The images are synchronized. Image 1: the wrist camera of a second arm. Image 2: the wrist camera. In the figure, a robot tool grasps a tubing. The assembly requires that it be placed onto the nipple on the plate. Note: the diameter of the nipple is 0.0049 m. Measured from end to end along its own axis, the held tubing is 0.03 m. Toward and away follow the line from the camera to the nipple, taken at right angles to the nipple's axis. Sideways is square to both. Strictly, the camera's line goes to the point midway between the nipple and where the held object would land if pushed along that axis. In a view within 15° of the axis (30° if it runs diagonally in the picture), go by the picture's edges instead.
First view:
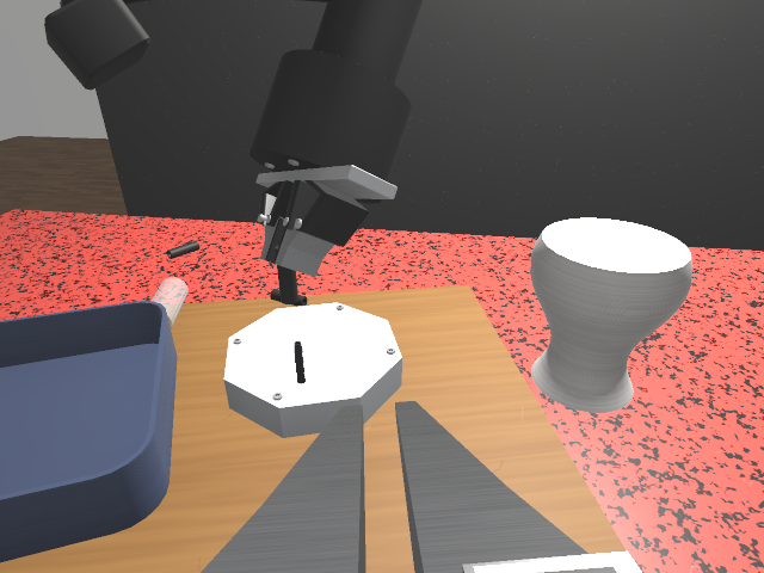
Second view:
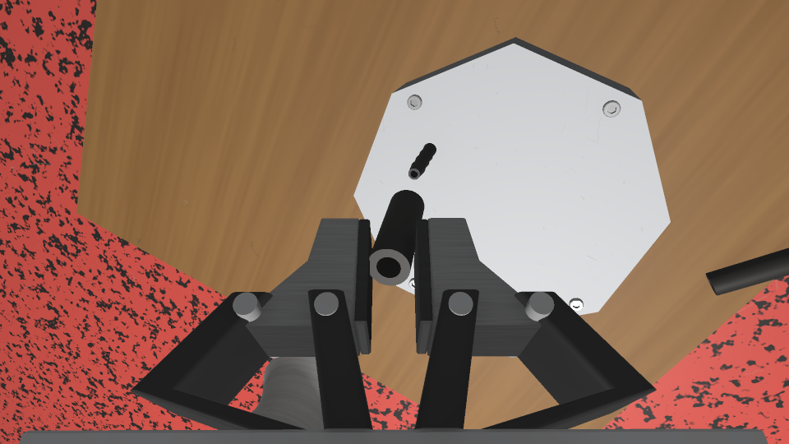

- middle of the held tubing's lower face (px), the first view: (289, 301)
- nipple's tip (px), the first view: (297, 343)
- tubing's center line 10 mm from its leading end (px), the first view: (287, 283)
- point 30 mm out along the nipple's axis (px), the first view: (292, 295)
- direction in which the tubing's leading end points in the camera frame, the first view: [0.03, 0.92, 0.38]
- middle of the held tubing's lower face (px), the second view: (407, 205)
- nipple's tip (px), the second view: (414, 174)
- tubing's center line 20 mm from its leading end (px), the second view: (395, 243)
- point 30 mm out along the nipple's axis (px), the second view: (389, 213)
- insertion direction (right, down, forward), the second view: [0.25, -0.43, 0.87]
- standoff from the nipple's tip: 25.1 mm
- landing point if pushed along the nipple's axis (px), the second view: (425, 173)
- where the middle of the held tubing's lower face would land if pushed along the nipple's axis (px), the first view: (293, 340)

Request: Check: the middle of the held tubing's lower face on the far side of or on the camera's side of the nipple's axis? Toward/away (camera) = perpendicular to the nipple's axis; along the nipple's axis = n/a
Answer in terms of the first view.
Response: far side

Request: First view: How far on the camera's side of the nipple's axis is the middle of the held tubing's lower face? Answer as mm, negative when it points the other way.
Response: -3.3

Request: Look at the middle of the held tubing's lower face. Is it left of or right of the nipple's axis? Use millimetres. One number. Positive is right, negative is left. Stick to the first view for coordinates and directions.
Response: -1.8

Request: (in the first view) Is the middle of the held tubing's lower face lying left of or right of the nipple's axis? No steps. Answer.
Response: left

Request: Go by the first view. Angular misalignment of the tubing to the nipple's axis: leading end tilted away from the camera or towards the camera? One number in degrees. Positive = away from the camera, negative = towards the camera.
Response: -6

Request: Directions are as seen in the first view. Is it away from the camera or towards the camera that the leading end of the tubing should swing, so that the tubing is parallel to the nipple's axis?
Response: away

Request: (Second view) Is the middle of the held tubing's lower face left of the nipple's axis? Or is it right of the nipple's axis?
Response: right

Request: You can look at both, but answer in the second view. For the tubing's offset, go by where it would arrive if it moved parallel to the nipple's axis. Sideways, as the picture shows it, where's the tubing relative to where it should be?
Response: Too far right
